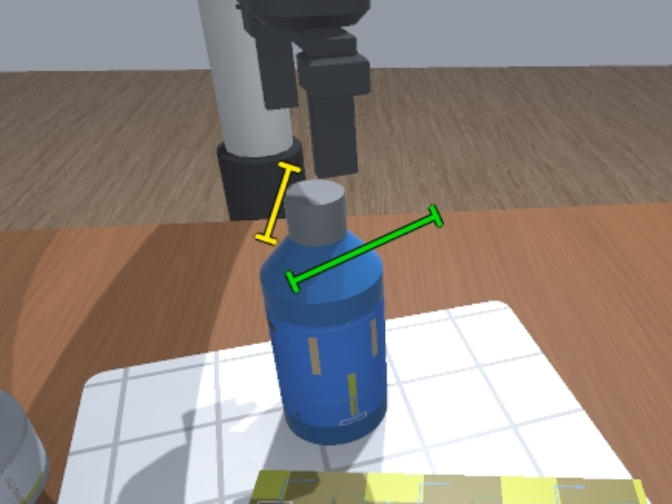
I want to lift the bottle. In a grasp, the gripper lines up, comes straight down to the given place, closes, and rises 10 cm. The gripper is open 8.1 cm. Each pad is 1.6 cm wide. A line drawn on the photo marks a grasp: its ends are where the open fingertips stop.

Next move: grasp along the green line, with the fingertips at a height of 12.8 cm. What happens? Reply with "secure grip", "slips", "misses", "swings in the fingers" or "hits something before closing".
misses
